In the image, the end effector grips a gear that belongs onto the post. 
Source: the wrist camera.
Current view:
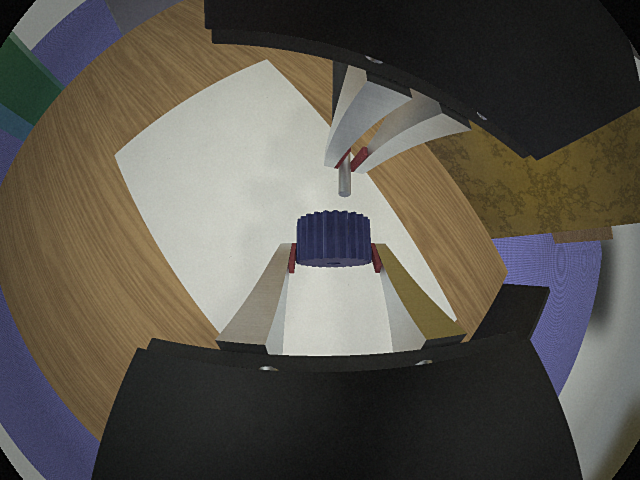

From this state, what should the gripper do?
Tilt the gear's tail end 2.3° left, pivoting on its leading end. Move the gear 4.7 mm right and 6.5 mm to the near side. Then guide it straight on.
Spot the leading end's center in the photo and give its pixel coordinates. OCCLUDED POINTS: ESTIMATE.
(333, 222)
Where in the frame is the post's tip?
(344, 195)
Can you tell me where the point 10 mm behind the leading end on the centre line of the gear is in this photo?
(333, 244)
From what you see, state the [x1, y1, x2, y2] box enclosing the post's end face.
[339, 192, 349, 197]
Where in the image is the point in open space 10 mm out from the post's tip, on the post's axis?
(344, 216)
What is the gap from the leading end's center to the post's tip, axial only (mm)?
10.3
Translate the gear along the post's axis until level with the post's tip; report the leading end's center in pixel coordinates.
(333, 201)
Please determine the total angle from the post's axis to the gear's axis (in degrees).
2.6
